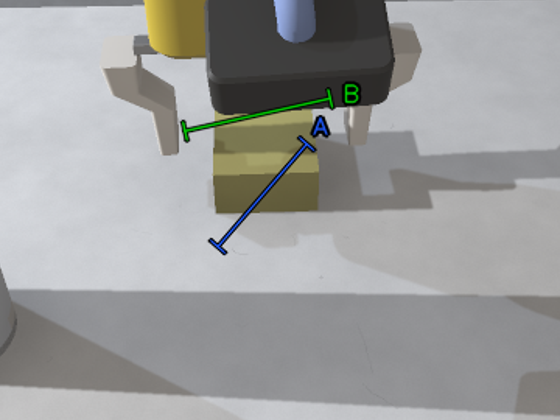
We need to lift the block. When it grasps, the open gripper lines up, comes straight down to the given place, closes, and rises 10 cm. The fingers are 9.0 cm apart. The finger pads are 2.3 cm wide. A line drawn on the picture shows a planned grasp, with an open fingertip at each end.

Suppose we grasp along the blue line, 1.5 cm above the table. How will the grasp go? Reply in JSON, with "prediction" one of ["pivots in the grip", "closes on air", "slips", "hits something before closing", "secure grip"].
{"prediction": "hits something before closing"}
